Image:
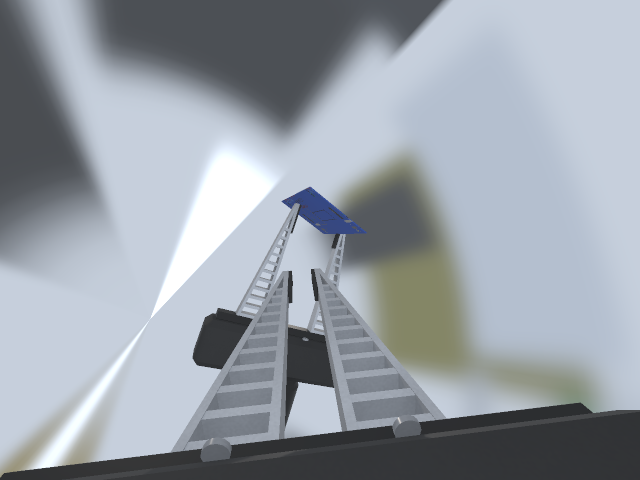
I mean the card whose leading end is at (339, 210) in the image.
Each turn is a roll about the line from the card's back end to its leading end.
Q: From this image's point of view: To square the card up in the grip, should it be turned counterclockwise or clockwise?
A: counterclockwise

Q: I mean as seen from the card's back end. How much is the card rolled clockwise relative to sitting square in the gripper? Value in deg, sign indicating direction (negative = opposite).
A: -17
